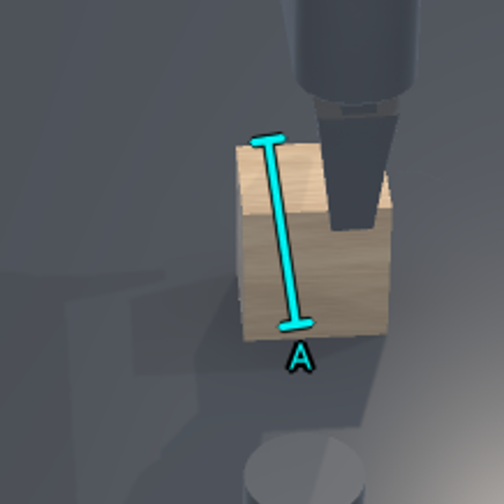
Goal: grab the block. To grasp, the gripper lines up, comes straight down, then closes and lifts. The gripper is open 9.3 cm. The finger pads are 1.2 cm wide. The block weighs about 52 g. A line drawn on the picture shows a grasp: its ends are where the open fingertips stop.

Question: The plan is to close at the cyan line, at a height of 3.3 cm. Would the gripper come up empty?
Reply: No.
